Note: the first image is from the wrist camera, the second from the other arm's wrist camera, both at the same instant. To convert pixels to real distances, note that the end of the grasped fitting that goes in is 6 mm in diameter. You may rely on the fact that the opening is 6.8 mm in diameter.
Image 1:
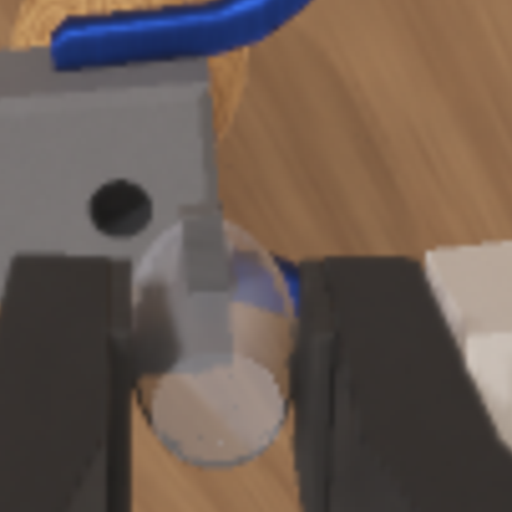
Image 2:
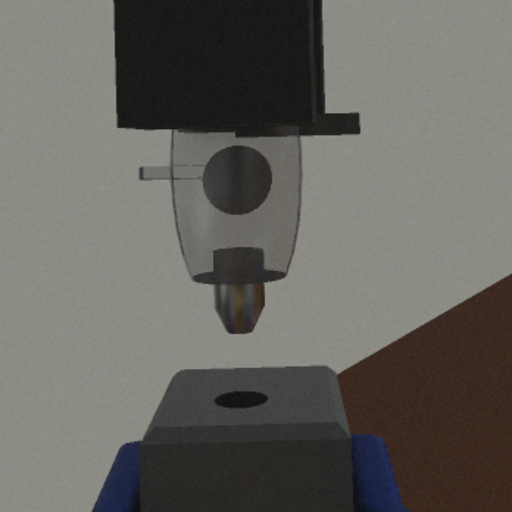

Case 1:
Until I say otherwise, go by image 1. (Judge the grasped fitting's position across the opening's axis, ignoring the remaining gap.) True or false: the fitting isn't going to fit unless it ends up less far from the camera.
False
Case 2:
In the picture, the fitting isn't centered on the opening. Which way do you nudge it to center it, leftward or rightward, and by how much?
Leftward, 8.4 mm
